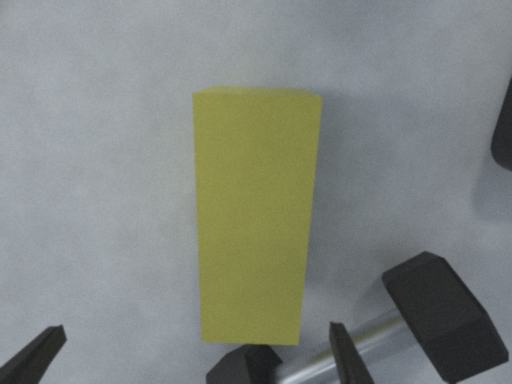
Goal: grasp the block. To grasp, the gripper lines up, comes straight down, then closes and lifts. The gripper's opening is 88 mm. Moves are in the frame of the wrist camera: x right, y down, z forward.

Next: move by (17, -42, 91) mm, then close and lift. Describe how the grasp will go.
It's held firmly, and lifts cleanly.
